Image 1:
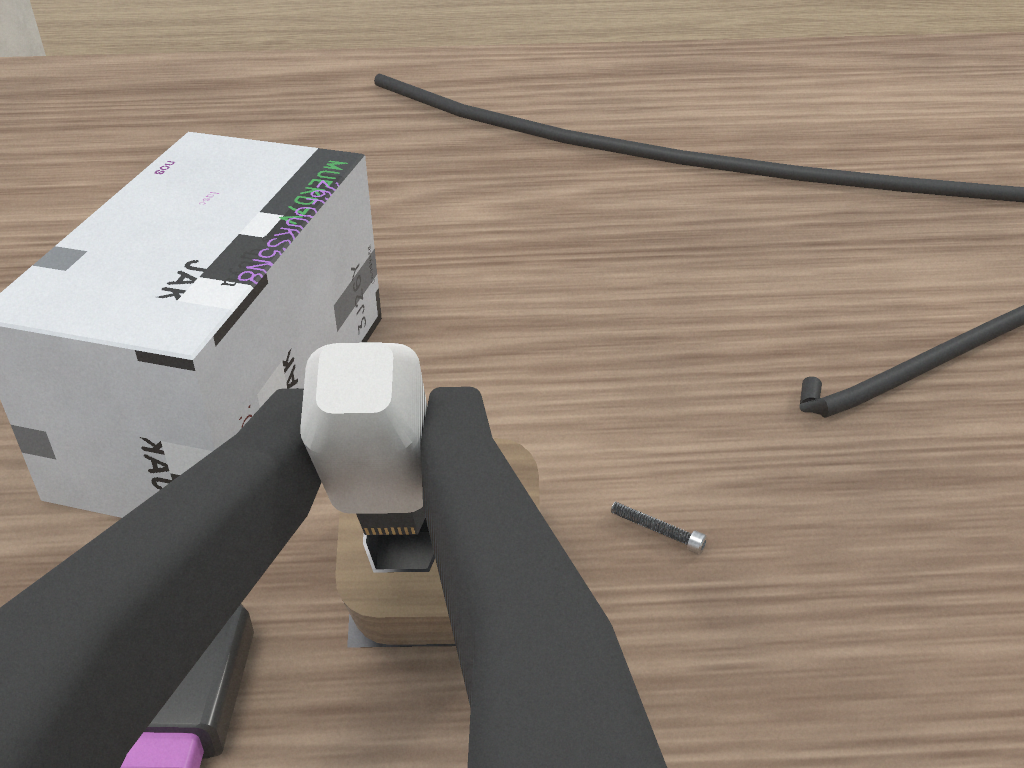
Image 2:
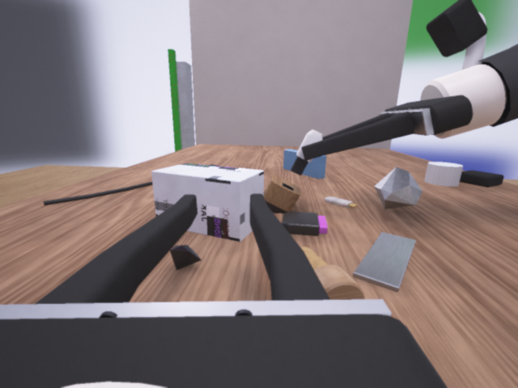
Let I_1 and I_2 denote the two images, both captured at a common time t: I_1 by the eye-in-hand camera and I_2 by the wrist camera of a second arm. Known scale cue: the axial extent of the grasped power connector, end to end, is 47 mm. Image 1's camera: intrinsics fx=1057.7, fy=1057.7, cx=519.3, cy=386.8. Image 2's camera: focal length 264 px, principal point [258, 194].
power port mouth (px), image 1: [402, 535]
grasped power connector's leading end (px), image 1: [392, 501]
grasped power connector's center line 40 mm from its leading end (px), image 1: [362, 401]
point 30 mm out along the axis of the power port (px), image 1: [385, 477]
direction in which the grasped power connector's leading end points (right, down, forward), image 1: [0.00, 0.45, 0.89]
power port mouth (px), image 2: [288, 187]
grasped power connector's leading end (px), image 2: [295, 172]
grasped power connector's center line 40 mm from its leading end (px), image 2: [313, 138]
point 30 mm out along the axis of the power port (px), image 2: [301, 162]
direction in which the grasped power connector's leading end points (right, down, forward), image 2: [-0.43, 0.85, 0.30]
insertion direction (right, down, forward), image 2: [-0.43, 0.85, 0.30]
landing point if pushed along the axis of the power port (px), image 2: [288, 186]
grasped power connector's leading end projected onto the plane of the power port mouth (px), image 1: [402, 535]
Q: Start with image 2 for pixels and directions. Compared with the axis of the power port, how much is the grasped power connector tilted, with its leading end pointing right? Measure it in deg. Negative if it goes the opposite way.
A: 0.3
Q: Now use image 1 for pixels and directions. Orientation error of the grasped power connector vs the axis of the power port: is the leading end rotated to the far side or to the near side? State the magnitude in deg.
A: near side, 0.3°
